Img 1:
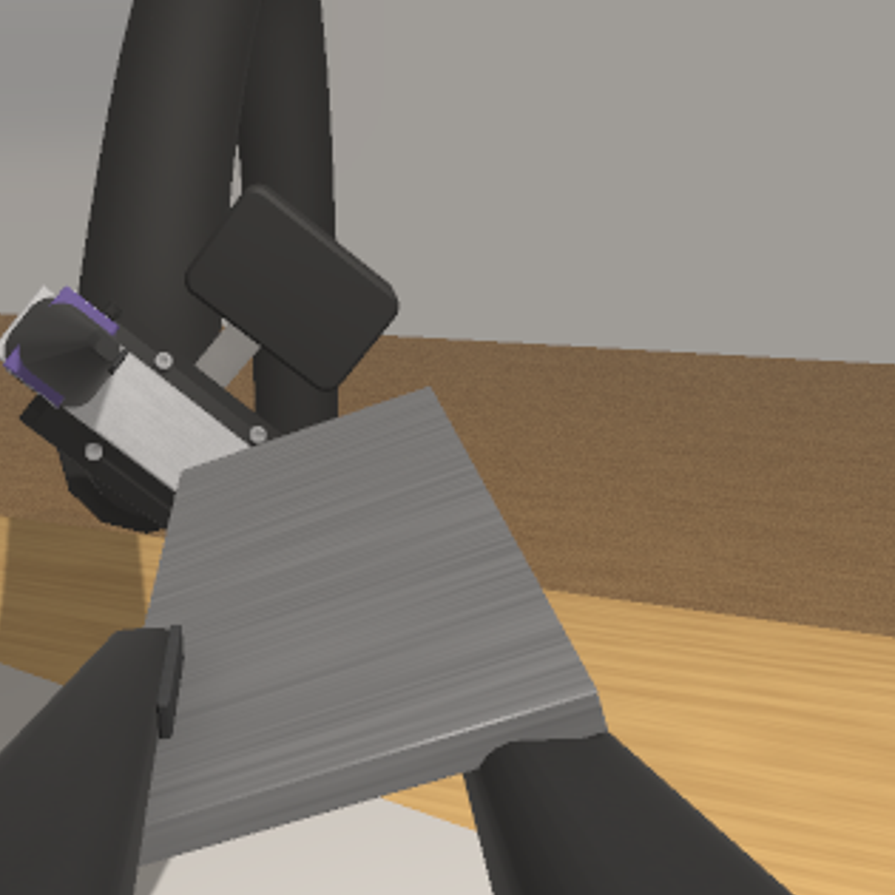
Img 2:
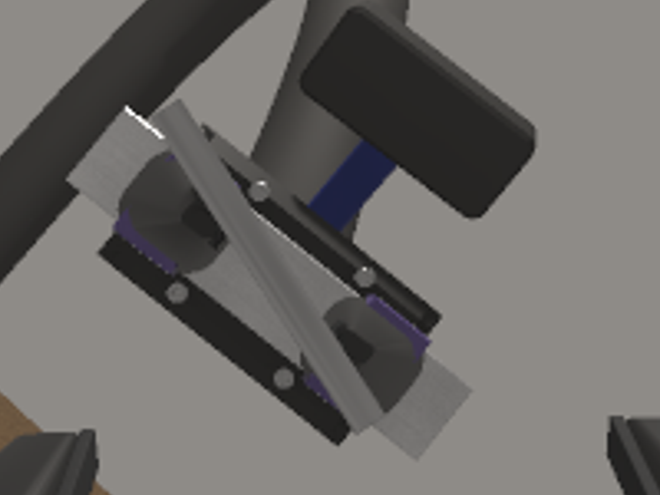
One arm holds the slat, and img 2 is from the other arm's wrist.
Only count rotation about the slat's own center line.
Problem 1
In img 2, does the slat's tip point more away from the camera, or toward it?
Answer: Toward
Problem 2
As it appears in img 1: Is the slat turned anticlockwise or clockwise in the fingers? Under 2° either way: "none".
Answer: Anticlockwise
